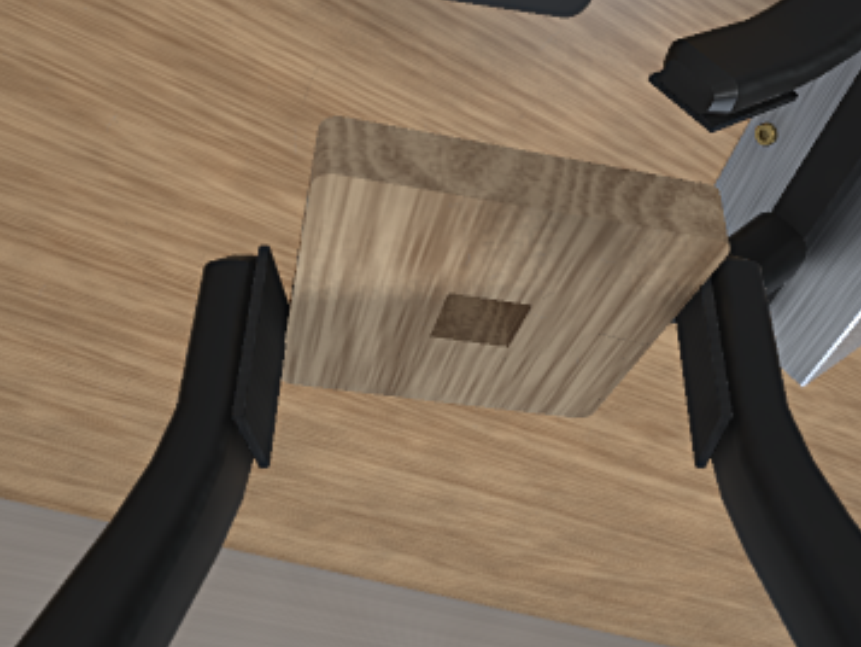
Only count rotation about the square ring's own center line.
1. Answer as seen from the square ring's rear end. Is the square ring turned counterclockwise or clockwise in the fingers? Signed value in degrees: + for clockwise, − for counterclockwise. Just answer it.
15.0
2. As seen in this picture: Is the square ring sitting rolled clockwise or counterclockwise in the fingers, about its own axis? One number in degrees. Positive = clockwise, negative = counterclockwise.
15.0
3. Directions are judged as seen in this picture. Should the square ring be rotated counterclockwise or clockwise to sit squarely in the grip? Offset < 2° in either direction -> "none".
counterclockwise
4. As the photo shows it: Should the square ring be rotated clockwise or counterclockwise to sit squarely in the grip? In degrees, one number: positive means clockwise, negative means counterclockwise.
-15.0
